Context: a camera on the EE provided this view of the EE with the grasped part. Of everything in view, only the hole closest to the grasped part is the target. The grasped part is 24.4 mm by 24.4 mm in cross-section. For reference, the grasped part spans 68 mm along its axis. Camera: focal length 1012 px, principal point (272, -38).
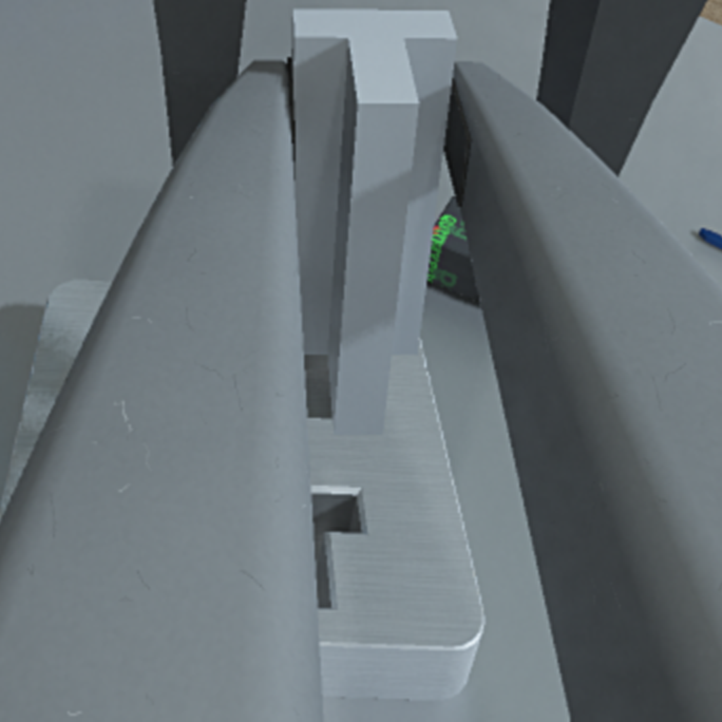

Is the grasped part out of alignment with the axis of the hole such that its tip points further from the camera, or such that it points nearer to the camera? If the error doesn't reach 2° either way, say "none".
Further

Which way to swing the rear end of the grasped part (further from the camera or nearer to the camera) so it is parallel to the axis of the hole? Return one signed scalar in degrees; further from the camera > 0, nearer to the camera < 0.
6

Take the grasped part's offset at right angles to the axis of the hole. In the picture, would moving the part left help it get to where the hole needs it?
Yes

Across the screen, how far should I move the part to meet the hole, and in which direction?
2.7 mm to the left

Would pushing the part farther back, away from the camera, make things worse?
No

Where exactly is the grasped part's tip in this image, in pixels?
(352, 373)

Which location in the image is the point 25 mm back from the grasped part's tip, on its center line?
(360, 271)

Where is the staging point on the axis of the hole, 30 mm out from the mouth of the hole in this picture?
(324, 438)

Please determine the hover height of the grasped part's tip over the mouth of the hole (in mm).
54.8

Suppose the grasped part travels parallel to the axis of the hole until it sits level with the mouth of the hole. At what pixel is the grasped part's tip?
(310, 578)

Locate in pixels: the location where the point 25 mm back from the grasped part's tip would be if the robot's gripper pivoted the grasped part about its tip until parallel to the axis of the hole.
(374, 263)
